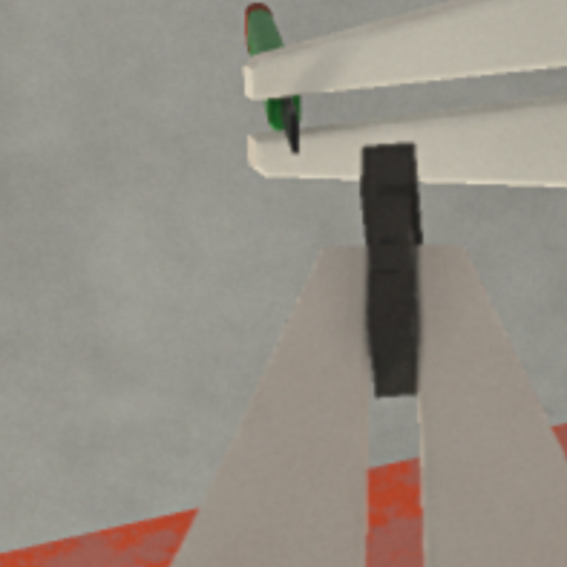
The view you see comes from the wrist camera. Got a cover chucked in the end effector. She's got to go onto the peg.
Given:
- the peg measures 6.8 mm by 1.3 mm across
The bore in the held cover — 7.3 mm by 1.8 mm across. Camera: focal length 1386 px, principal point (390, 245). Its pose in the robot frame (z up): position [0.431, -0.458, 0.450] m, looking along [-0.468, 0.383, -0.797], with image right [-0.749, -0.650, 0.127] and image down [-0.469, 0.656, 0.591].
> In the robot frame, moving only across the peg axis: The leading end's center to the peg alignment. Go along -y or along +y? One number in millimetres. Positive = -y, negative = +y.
-6.1

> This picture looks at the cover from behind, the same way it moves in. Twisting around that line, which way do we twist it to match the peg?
Clockwise.

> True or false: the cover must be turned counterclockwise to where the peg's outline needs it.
False

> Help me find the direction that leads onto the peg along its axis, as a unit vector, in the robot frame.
[-0.19, 0.26, -0.95]

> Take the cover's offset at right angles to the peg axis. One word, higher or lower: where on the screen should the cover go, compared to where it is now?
higher

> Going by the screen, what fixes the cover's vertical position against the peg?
Bring it higher

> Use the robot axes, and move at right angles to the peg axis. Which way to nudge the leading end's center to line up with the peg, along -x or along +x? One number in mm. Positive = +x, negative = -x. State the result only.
10.8

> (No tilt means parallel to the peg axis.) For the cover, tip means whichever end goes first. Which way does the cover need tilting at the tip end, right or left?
Left

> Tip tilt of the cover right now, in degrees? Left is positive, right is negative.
-8°

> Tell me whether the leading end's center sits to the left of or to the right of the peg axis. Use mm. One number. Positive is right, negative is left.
12.2

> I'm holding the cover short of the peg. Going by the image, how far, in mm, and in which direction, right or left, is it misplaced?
12.2 mm, right

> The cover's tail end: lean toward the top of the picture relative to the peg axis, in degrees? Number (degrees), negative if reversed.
-9

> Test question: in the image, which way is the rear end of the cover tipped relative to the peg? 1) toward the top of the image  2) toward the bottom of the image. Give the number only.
2

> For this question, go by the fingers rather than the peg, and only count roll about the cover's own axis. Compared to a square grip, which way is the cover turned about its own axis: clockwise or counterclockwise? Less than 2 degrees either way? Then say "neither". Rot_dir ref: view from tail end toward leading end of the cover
Counterclockwise

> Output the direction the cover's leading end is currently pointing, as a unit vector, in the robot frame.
[-0.20, 0.04, -0.98]

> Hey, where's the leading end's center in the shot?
(392, 184)

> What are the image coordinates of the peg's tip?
(295, 134)

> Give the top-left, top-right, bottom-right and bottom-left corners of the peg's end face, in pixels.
(290, 114), (298, 113), (299, 154), (291, 154)

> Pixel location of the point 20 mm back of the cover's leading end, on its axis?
(392, 246)

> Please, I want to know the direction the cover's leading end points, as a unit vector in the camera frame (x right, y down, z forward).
[0.00, -0.46, 0.89]

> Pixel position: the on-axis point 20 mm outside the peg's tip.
(305, 164)

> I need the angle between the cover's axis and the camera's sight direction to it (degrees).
25 degrees

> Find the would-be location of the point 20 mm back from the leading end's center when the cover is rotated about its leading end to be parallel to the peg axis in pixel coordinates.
(413, 223)

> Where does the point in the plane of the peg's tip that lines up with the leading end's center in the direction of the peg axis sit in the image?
(369, 143)

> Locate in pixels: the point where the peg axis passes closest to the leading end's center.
(308, 174)
